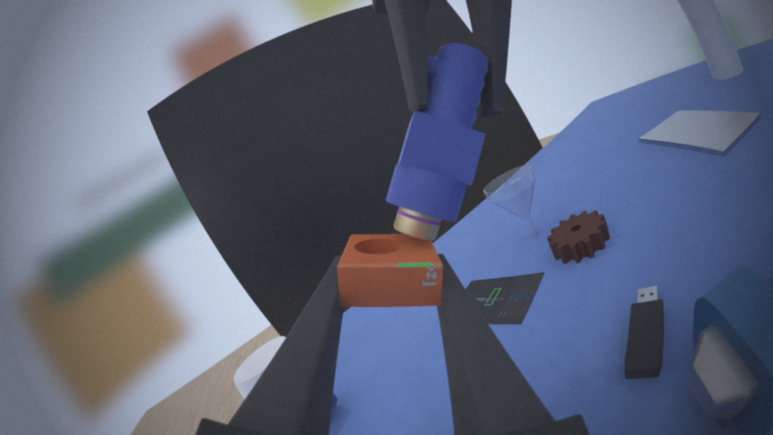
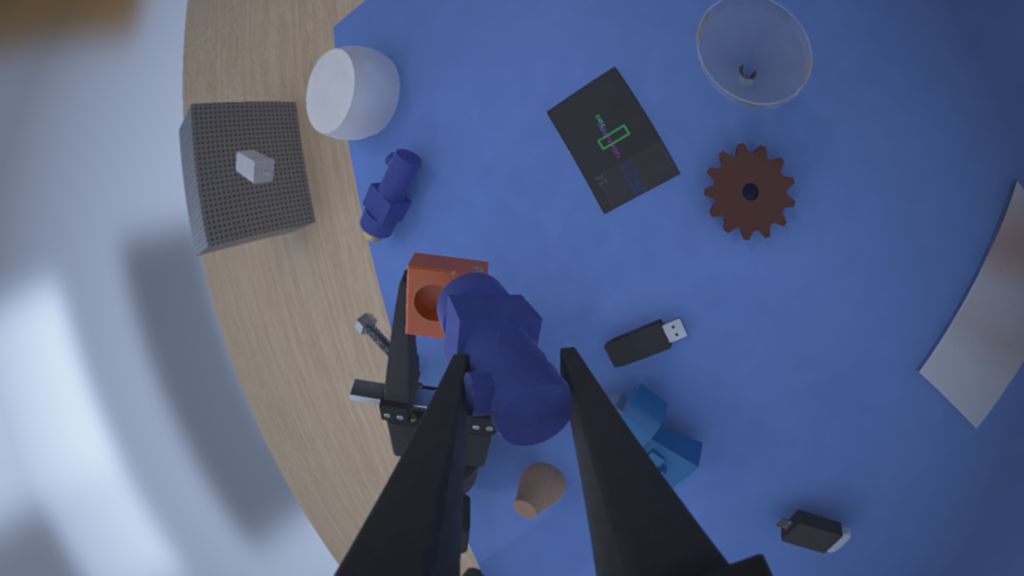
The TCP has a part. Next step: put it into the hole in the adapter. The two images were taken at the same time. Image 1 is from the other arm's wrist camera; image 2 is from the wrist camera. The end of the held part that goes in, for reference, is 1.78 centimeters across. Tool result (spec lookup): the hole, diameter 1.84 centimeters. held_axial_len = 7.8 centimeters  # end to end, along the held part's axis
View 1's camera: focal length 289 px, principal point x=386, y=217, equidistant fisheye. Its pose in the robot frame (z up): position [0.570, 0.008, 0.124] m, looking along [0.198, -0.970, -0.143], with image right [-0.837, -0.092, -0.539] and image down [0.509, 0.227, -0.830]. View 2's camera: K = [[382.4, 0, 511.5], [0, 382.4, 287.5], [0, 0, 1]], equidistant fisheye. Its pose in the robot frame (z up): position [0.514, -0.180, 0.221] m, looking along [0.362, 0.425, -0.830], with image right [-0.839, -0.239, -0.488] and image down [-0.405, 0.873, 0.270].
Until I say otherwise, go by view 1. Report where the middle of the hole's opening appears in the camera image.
x=378, y=245
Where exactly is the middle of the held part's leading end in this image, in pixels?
x=414, y=233
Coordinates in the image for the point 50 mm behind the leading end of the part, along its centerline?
x=448, y=115
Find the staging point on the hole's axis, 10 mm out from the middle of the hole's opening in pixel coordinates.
x=377, y=220
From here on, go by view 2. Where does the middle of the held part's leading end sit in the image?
x=467, y=296
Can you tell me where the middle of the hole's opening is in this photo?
x=434, y=303
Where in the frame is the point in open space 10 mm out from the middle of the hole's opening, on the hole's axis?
x=430, y=314
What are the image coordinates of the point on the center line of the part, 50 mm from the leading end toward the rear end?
x=503, y=359
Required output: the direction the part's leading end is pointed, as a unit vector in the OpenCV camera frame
[-0.33, -0.37, 0.87]
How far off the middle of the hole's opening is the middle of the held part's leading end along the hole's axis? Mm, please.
2.7 mm
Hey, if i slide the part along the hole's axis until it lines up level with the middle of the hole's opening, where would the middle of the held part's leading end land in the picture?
x=467, y=294
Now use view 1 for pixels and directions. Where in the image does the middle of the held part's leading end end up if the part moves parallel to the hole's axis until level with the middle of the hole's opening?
x=414, y=240
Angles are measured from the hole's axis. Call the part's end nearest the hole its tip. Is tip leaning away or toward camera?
toward
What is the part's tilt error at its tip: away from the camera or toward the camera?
The tip is off by 6° toward the camera.
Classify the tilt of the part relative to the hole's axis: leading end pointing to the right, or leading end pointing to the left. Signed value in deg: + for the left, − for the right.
17
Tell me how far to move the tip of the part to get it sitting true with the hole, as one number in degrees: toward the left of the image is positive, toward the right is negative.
-17°
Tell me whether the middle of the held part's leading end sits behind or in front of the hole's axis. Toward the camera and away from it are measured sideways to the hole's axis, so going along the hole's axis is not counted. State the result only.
behind
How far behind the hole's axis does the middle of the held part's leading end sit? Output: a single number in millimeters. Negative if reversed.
7.2
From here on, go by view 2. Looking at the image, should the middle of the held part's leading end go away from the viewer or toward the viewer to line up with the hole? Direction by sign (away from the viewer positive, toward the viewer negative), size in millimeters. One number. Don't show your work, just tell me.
8.6
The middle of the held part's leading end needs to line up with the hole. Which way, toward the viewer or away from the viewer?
away
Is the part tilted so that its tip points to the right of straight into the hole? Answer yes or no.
no
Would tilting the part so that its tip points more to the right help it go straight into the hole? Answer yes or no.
yes
